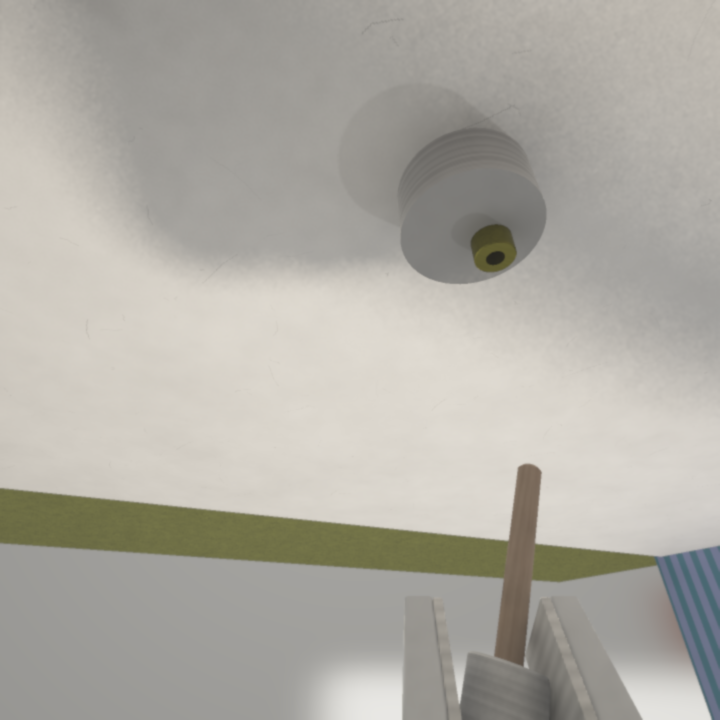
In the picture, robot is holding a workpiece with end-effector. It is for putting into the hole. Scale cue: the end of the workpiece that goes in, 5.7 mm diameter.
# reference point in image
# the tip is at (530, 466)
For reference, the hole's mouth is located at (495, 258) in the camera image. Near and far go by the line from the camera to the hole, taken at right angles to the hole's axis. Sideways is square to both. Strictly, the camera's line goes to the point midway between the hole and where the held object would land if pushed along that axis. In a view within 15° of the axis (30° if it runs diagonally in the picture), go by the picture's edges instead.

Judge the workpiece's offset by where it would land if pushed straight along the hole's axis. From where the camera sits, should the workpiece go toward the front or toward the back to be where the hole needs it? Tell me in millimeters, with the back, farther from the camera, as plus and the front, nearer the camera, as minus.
-4.4 mm
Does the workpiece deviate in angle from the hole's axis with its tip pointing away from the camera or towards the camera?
away
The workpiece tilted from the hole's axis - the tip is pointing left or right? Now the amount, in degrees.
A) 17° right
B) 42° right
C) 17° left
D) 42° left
A
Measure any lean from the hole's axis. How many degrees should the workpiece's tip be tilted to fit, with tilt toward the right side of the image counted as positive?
-17°
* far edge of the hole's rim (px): (496, 264)
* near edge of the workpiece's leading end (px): (529, 463)
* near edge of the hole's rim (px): (493, 251)
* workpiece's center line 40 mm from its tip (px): (510, 649)
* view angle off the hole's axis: 45°
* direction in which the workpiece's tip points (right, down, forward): [0.31, -0.78, 0.54]
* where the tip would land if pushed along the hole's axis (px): (485, 270)
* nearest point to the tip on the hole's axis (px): (545, 458)
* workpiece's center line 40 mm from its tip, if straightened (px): (574, 661)
